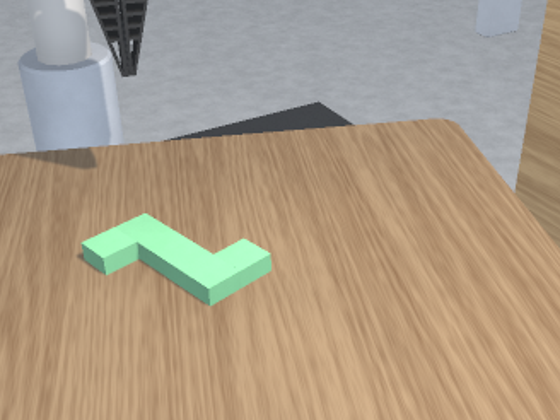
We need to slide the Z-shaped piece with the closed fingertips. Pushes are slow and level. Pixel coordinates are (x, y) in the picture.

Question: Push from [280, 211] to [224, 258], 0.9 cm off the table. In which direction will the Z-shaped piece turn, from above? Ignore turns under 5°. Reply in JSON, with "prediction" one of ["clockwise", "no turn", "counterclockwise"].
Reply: {"prediction": "clockwise"}
